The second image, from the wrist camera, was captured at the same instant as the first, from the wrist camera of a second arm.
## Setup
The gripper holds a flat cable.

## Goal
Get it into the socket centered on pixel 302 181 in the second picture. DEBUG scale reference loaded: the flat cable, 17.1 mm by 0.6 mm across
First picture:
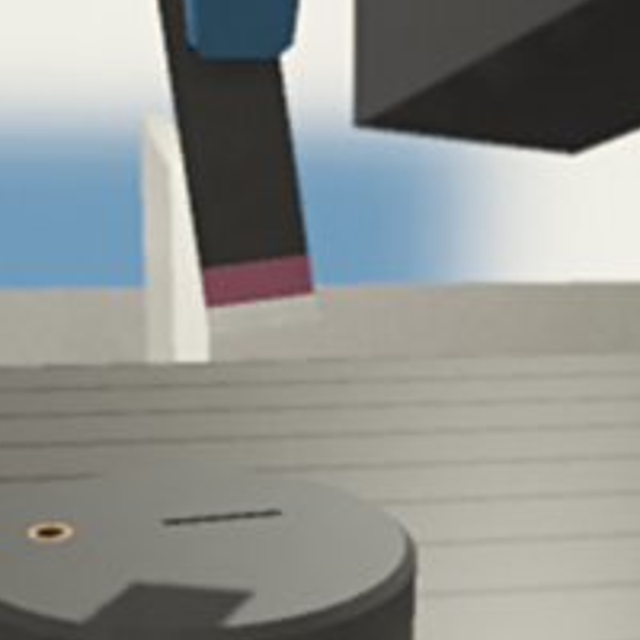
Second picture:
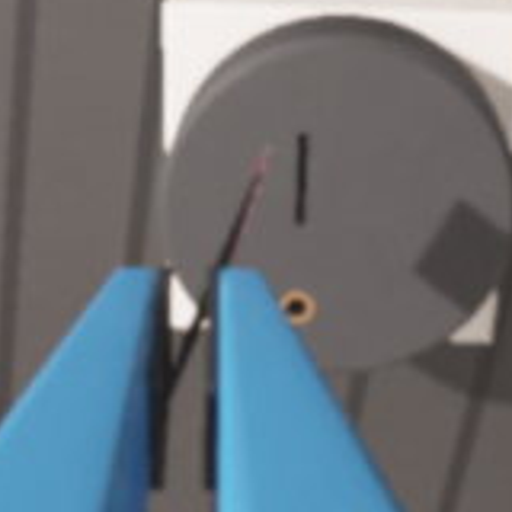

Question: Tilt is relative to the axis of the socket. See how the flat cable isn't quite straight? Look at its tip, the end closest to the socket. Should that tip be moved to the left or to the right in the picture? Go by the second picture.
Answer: Left

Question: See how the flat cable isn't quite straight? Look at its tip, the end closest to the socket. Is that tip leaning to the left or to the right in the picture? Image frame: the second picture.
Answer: Right

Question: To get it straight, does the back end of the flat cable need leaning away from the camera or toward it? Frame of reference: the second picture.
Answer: Toward the camera

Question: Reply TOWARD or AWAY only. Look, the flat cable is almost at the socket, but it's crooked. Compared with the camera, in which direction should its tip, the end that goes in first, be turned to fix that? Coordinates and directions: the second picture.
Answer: AWAY

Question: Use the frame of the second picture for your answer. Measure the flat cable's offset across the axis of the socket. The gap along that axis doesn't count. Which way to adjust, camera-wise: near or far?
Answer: Far.

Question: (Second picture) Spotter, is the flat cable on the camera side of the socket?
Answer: Yes

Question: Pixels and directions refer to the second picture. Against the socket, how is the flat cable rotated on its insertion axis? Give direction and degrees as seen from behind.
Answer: Clockwise 15°

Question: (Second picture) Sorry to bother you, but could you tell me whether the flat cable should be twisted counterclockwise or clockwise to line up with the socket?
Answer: Counterclockwise

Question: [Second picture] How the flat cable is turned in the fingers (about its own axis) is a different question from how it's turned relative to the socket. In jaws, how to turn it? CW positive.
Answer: -14°
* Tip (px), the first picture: (263, 327)
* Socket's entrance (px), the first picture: (222, 517)
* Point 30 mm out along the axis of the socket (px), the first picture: (220, 326)
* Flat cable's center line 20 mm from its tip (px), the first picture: (244, 195)
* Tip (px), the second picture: (255, 189)
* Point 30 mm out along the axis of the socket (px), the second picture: (298, 243)
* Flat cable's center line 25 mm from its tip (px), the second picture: (223, 264)
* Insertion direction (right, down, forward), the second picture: [0.07, -0.45, 0.89]
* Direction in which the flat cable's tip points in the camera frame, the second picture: [0.21, -0.54, 0.81]
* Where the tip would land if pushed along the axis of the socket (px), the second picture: (264, 136)
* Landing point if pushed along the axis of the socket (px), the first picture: (263, 497)

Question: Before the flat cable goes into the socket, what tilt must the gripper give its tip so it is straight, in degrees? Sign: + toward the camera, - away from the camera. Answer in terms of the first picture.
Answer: -6°
